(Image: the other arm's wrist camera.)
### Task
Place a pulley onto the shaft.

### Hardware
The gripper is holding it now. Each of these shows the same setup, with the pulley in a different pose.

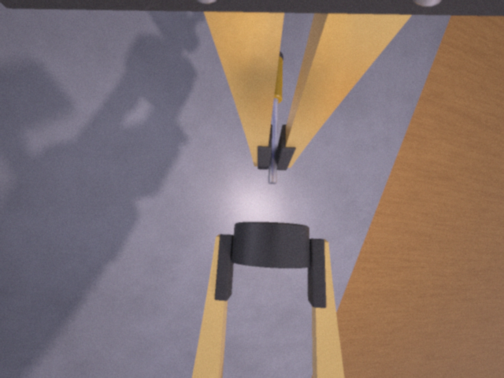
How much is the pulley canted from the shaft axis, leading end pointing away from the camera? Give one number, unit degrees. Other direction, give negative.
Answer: 0.0
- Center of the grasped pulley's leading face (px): (271, 225)

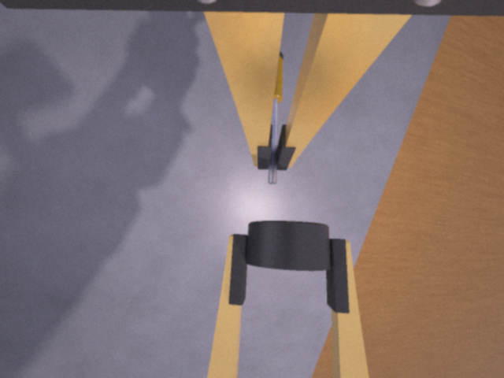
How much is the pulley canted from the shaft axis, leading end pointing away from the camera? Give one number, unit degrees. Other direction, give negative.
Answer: 0.0
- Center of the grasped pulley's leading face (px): (287, 224)

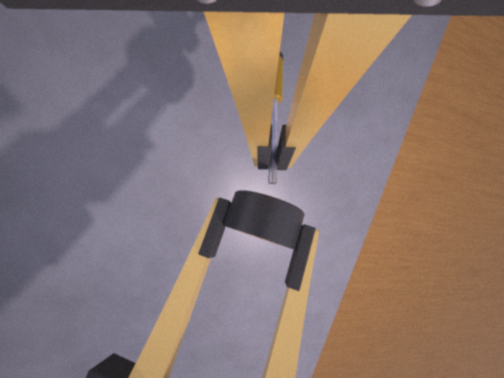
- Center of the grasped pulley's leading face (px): (269, 202)

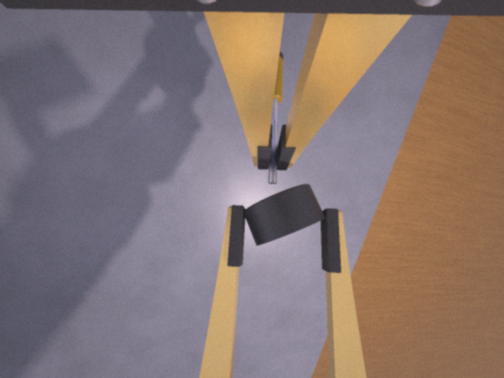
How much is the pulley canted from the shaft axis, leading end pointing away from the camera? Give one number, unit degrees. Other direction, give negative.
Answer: -4.0
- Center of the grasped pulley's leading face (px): (275, 198)

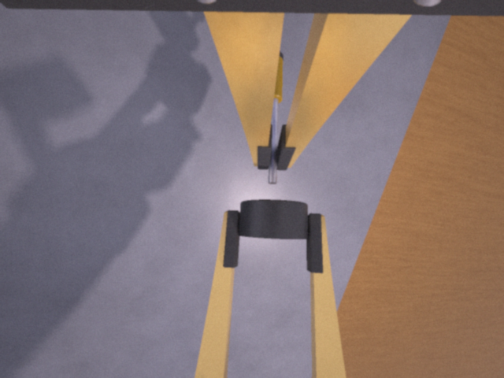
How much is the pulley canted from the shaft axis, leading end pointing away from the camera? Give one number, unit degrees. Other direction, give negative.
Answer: -4.2
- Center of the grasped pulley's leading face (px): (273, 203)

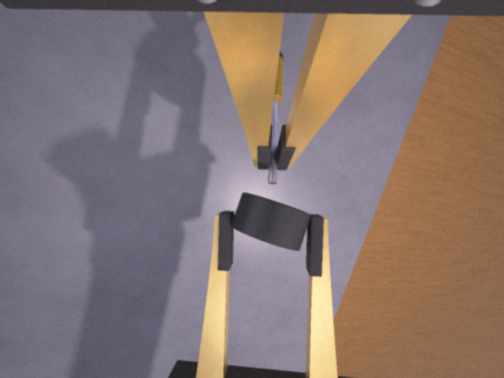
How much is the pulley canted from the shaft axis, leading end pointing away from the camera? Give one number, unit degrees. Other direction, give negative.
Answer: -7.0
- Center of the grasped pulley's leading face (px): (275, 203)

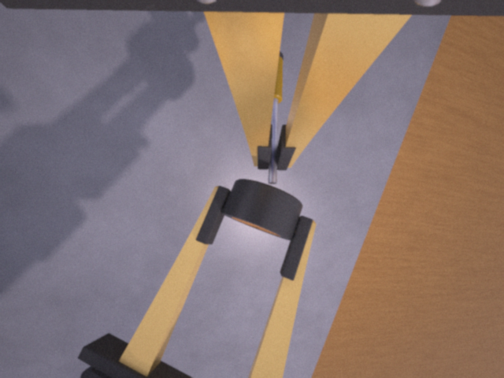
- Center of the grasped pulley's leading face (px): (268, 193)

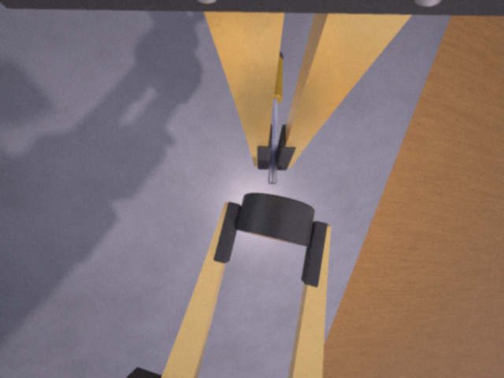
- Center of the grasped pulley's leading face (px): (278, 202)
